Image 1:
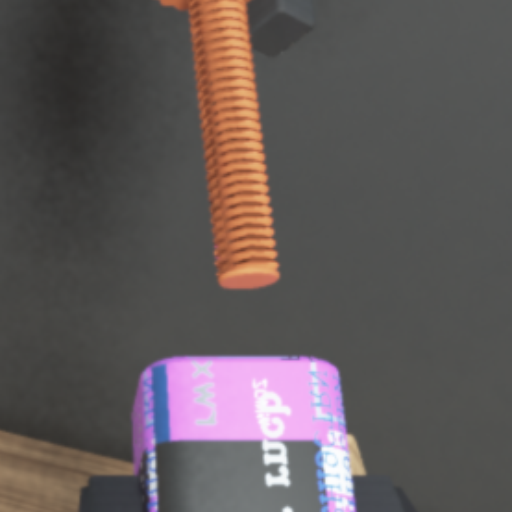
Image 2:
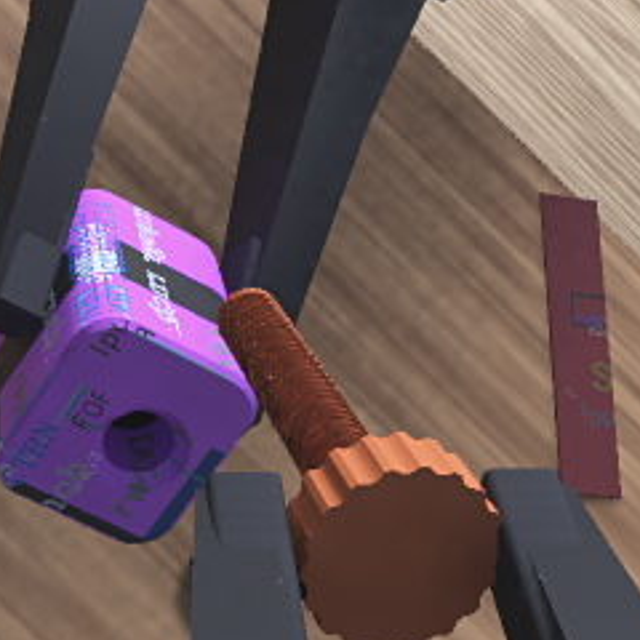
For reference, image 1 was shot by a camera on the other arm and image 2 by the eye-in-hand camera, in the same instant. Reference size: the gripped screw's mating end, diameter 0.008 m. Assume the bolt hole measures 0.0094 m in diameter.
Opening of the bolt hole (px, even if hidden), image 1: (211, 390)
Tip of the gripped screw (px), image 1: (248, 281)
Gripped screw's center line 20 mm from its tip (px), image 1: (231, 135)
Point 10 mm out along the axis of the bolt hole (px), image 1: (206, 325)
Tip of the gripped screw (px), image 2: (247, 317)
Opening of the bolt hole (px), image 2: (140, 450)
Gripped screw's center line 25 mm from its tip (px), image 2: (314, 421)
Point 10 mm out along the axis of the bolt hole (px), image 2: (148, 499)
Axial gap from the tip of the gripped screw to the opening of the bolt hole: 6.1 mm
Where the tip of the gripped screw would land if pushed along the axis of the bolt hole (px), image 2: (239, 291)
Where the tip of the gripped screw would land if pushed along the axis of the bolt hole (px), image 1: (252, 326)

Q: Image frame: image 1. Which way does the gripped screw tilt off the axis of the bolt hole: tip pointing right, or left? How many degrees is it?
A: 1° right

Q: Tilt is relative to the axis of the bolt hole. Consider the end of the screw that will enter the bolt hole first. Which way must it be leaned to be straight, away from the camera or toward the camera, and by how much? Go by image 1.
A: Toward the camera, 8°

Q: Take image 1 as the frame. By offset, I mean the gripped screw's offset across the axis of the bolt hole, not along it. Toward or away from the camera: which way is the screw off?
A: Toward the camera

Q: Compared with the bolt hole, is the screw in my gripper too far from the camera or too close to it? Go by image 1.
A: It's too close to the camera.

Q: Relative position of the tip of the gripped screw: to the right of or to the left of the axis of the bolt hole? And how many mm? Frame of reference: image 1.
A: 6.1 mm right

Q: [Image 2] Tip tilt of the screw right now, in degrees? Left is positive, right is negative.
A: +7°

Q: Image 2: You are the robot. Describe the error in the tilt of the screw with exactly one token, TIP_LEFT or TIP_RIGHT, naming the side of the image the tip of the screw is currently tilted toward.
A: TIP_LEFT
